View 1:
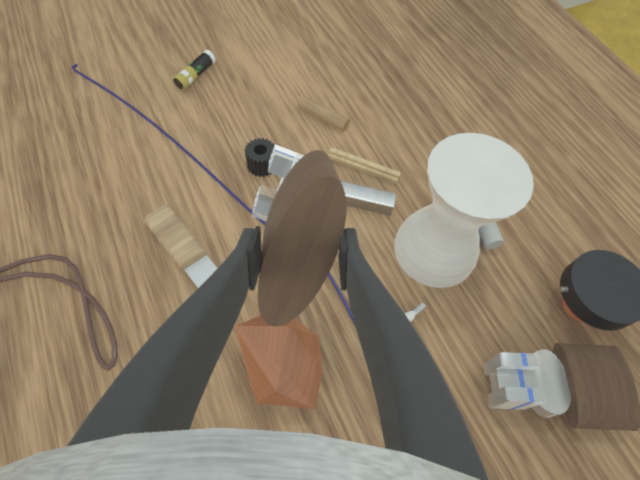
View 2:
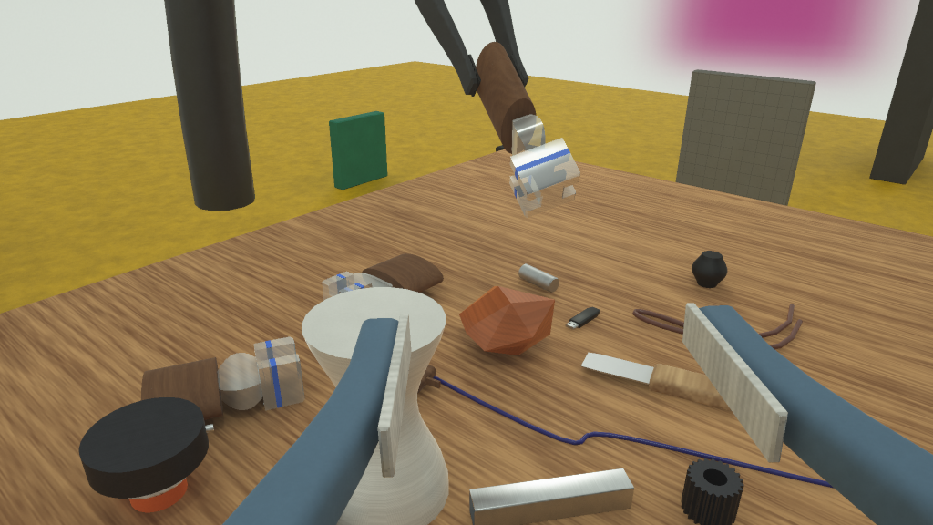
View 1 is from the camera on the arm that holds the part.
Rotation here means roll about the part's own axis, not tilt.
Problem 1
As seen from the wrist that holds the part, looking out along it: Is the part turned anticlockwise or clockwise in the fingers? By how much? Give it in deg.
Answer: clockwise, 22.0 degrees
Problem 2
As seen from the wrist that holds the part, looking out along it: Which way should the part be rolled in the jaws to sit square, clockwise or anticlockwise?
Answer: anticlockwise
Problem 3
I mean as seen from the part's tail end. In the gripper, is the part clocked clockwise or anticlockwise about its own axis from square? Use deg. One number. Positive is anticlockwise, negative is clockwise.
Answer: -22.0
